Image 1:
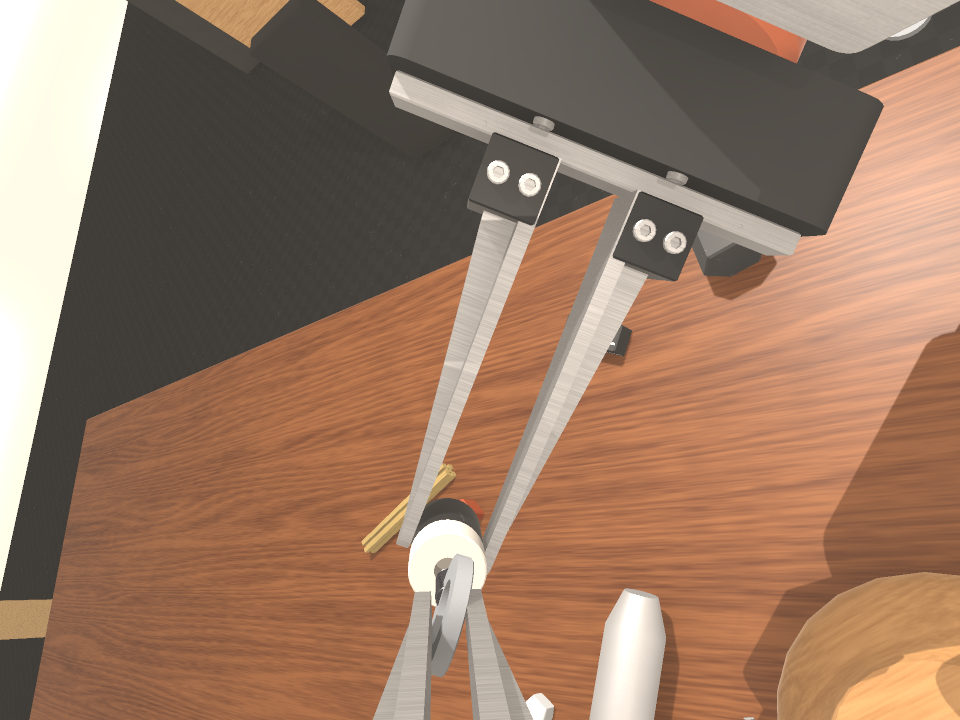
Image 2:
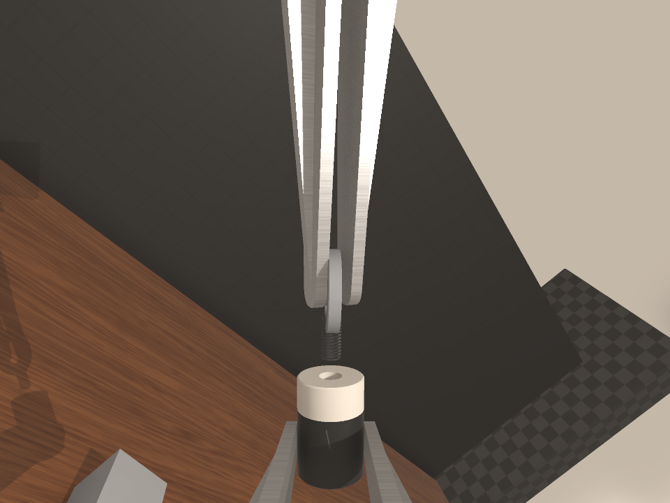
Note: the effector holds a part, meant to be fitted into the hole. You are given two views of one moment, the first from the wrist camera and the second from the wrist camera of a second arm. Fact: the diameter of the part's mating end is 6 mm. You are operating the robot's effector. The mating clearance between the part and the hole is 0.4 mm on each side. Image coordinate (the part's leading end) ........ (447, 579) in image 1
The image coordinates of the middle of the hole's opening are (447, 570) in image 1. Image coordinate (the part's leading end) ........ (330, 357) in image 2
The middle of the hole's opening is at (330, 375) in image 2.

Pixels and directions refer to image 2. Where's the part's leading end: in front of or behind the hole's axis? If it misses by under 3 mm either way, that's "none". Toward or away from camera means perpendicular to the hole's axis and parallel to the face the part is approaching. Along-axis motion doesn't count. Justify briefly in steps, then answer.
Image 2: tip at (330, 357), hole at (330, 375)
Image 1: tip at (447, 579), hole at (447, 570)
Let g be the gap along the axis, d the offset away from image 2's camera, and s the offset to the right in image 2
s ≈ 0.1 mm
In image 2 it looks 5.2 mm out along the axis: 0.94 g + 0.33 d = 5.2
In image 1 it looks 2.0 mm out along the axis: 0.39 g + 0.85 d - 0.34 s = 2.0
Solving: g = 5.6 mm, d = -0.2 mm
So: none
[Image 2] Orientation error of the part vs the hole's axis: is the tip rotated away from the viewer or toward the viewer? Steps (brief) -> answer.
If it were straight, the part would be seen about 73° from end-on
It's seen about 69° from end-on
Its back end leans 73 - 69 = 4° toward the viewer, so its tip points away from the viewer
So: Away
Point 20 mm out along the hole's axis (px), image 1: (448, 608)
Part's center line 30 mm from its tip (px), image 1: (449, 634)
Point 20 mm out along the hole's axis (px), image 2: (330, 308)
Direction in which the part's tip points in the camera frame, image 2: [-0.02, 0.99, 0.14]
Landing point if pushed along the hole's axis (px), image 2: (330, 375)
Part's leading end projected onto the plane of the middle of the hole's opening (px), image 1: (447, 570)
